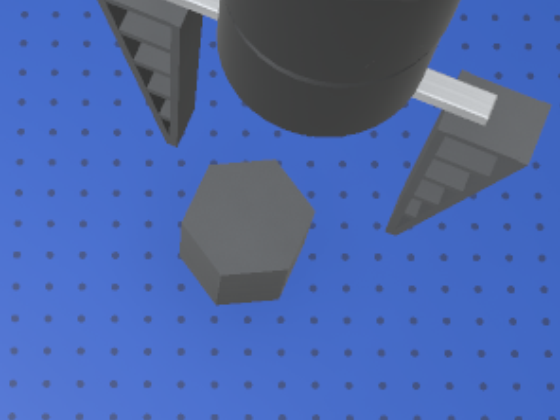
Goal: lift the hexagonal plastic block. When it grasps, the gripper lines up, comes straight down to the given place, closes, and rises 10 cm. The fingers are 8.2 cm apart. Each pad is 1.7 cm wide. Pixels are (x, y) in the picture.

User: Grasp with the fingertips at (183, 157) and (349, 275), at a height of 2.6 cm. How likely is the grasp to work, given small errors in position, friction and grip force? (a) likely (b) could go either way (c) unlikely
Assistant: a
